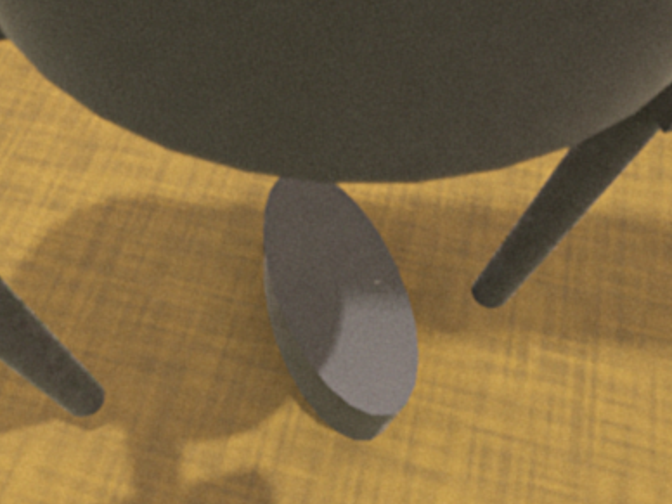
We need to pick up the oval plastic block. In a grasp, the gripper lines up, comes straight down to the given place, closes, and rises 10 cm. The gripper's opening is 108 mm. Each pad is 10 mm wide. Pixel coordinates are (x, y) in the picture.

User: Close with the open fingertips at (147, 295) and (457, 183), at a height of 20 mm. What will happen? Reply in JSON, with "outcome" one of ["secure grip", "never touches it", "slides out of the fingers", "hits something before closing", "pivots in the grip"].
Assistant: {"outcome": "secure grip"}
